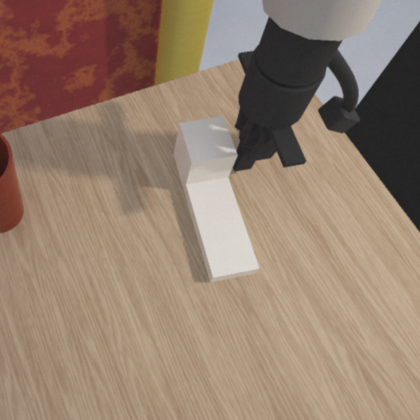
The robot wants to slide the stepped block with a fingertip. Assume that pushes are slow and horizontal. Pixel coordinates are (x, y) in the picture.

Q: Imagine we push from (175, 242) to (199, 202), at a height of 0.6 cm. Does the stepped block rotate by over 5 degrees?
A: Yes.
